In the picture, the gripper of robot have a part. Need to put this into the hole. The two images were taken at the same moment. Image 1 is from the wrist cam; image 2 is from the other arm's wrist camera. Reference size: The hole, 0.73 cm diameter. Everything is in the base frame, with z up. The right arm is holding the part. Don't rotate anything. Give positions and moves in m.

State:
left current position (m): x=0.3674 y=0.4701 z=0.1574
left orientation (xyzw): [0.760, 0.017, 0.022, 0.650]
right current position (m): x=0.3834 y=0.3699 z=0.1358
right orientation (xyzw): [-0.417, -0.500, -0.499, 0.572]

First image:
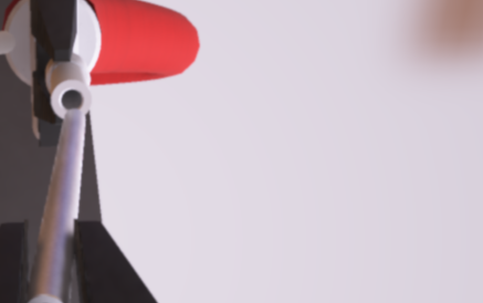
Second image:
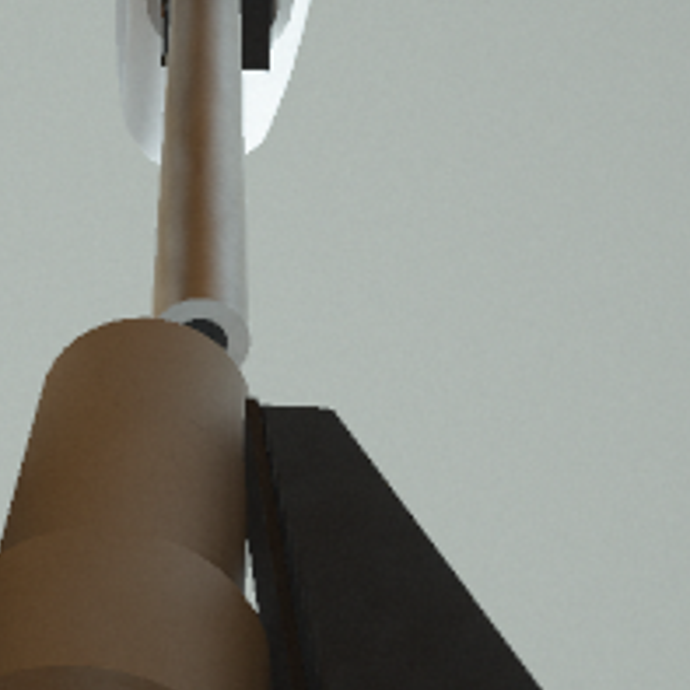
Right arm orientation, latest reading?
[-0.417, -0.500, -0.499, 0.572]
